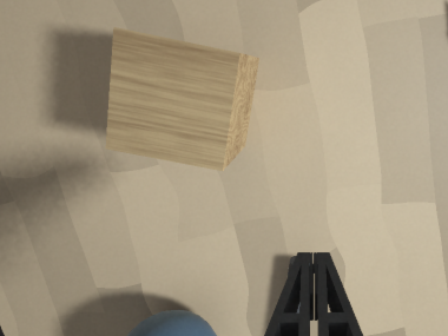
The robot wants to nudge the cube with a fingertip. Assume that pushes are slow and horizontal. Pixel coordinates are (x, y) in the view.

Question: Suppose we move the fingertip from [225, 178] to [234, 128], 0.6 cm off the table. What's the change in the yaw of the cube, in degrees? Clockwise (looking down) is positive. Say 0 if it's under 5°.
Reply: -18
